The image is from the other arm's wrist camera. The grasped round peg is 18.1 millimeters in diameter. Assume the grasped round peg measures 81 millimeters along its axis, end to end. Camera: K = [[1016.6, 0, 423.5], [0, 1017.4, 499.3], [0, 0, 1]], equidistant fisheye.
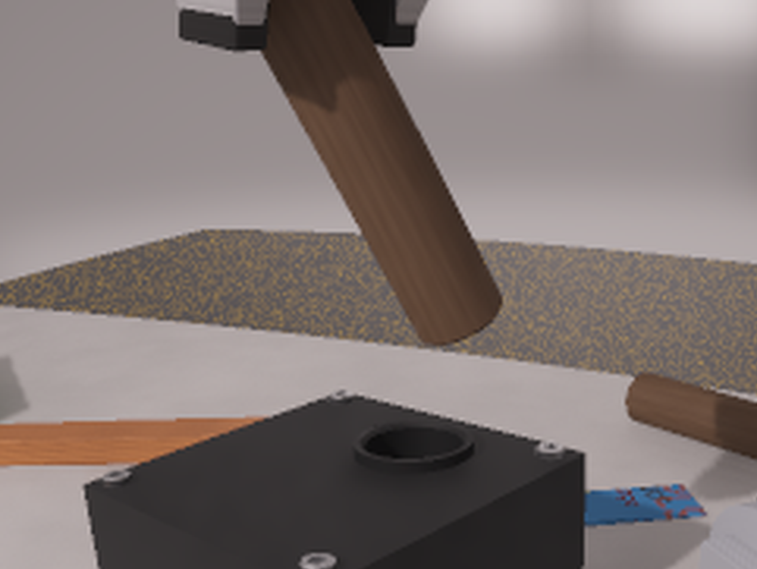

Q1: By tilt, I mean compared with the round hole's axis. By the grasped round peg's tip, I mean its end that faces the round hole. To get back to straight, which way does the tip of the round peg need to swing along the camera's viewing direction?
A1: Toward the camera
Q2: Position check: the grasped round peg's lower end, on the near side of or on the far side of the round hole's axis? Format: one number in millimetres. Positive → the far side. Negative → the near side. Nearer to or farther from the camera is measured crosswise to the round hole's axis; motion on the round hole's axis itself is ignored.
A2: -12.8
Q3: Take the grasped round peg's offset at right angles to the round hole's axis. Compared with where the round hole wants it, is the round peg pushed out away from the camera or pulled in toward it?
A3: Pulled in
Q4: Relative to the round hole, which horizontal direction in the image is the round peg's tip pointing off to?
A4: Right
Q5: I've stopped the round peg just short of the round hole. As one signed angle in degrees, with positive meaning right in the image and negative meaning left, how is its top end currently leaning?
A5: -23°
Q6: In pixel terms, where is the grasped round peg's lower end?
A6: x=462, y=321
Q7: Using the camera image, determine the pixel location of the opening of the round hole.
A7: x=413, y=439
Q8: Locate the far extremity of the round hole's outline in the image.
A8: x=414, y=423
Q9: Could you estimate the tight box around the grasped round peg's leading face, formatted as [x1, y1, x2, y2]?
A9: [425, 298, 500, 345]
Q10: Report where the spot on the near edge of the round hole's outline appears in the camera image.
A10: x=413, y=457
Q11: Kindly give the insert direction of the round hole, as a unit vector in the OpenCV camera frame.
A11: [0.04, 0.92, 0.40]
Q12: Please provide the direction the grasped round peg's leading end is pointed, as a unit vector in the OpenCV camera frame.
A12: [0.43, 0.73, 0.52]
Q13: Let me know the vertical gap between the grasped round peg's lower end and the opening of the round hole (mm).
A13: 28.8 mm
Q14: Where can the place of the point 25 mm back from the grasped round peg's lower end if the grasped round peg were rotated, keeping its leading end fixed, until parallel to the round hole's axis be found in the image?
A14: x=458, y=194
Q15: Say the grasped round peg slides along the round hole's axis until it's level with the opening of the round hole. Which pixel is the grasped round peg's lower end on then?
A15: x=466, y=459
